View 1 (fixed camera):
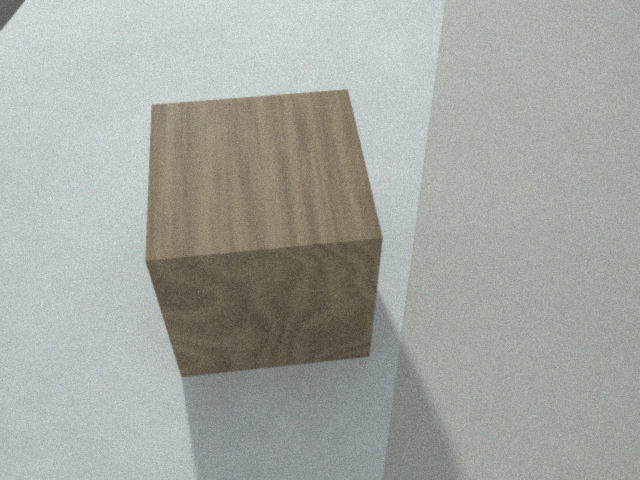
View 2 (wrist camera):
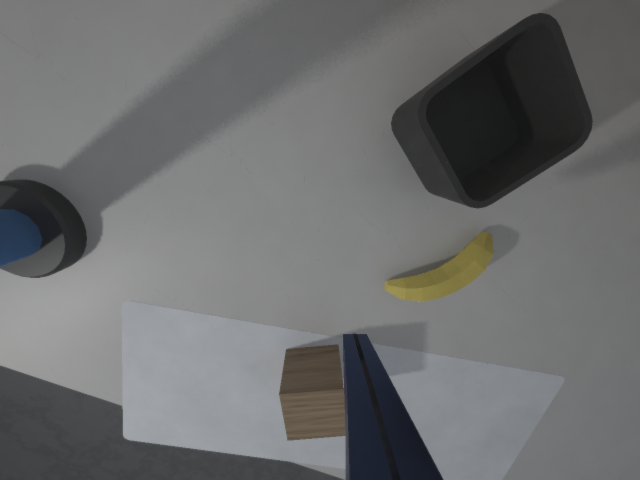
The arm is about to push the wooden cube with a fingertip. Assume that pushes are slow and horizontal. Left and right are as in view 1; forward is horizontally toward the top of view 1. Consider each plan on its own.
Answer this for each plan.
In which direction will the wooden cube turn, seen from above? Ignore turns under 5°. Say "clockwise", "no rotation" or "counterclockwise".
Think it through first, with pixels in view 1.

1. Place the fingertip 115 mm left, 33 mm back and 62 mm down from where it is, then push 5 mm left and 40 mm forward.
Center of mass: [263, 234]
Path: [324, 342] to [305, 214]
Looking along the push, its line passes 12 mm right of the center of mass.
Pushing on the right turns it counterclockwise.
Answer: counterclockwise

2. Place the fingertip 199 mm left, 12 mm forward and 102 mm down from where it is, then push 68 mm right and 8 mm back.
Center of mass: [263, 234]
Path: [58, 285] to [271, 306]
Looking along the push, its line passes 16 mm right of the center of mass.
Pushing on the right turns it counterclockwise.
Answer: counterclockwise

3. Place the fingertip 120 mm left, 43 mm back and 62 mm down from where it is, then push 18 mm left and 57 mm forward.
Center of mass: [263, 234]
Path: [299, 382] to [238, 197]
Looking along the push, its line passes 7 mm left of the center of mass.
Pushing on the left turns it clockwise.
Answer: clockwise

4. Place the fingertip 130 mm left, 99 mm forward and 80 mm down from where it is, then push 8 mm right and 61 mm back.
Center of mass: [263, 234]
Path: [282, 62] to [300, 181]
Looking along the push, its line passes 13 mm left of the center of mass.
Pushing on the left turns it clockwise.
Answer: clockwise

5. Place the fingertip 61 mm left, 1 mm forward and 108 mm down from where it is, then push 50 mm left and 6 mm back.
Center of mass: [263, 234]
Path: [493, 326] to [336, 343]
Looking along the push, its line passes 29 mm left of the center of mass.
Pushing on the left turns it clockwise.
Answer: clockwise

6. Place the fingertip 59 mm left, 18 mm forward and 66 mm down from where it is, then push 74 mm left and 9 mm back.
Center of mass: [263, 234]
Path: [518, 196] to [259, 220]
Looking along the push, its line passes 12 mm left of the center of mass.
Pushing on the left turns it clockwise.
Answer: clockwise

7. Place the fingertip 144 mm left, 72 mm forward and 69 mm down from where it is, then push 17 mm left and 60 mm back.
Center of mass: [263, 234]
Path: [234, 83] to [159, 218]
Looking along the push, its line passes 25 mm right of the center of mass.
Pushing on the right turns it counterclockwise.
Answer: counterclockwise

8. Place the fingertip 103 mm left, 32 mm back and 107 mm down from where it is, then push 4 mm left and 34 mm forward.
Center of mass: [263, 234]
Path: [362, 422] to [345, 322]
Looking along the push, its line passes 23 mm right of the center of mass.
Pushing on the right turns it counterclockwise.
Answer: counterclockwise
